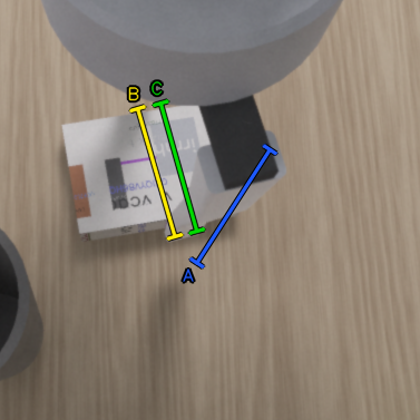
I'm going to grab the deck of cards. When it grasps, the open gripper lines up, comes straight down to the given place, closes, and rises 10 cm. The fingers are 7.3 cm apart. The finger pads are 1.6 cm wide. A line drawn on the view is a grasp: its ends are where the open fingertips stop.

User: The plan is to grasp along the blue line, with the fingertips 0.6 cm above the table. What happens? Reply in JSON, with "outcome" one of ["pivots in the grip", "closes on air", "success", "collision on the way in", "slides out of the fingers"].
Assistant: {"outcome": "slides out of the fingers"}
